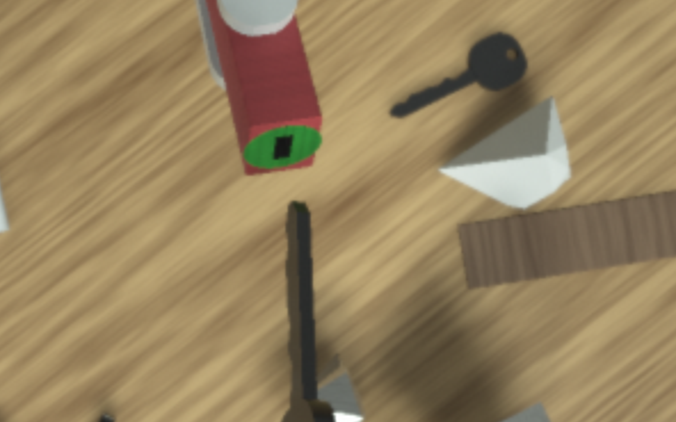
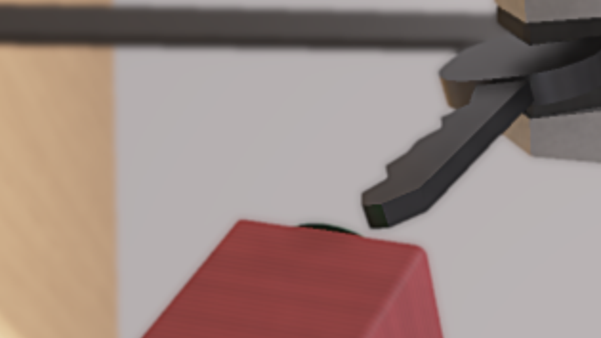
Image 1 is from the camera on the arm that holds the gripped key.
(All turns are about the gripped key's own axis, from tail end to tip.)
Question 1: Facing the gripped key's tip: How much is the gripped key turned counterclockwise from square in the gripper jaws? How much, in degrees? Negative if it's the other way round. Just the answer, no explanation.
13
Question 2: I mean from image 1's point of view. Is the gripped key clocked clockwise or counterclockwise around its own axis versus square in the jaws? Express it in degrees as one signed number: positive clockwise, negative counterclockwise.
13
